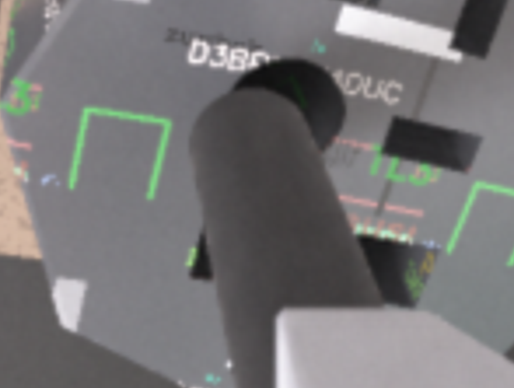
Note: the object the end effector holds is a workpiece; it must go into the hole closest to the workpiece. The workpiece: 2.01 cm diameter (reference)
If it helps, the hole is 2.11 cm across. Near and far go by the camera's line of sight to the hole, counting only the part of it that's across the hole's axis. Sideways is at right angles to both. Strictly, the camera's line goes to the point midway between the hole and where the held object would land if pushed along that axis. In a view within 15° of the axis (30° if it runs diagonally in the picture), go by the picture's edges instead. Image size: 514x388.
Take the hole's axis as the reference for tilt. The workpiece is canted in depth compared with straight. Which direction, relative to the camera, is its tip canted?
Away from the camera

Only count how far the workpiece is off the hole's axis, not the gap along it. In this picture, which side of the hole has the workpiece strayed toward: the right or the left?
It has strayed toward the left.

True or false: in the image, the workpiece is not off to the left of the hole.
False
